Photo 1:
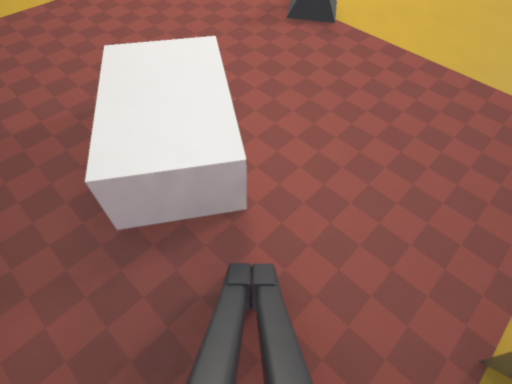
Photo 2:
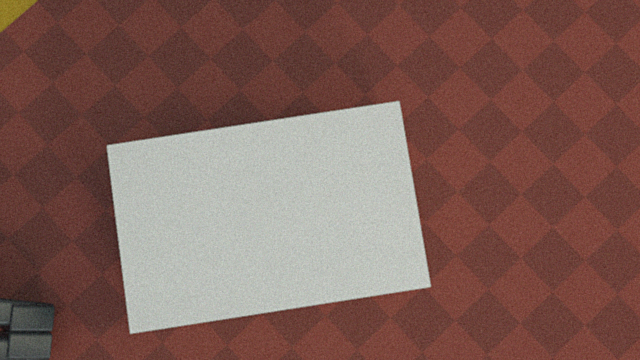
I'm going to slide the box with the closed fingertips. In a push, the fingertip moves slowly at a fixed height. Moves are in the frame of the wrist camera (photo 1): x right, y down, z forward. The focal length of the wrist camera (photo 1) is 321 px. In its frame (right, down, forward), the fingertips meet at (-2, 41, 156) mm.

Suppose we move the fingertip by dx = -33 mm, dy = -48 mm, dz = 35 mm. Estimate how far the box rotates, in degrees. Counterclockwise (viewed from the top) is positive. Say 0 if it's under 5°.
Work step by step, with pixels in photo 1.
The push goes from (251, 275) to (196, 179).
In photo 1, it goes mostly up.
The center of mass is at (171, 122). Projected to the push's height, it's at (175, 140).
The push's line passes through the center of mass.
Pushing up, through the center of mass, slides it with almost no turn.
Answer: 0
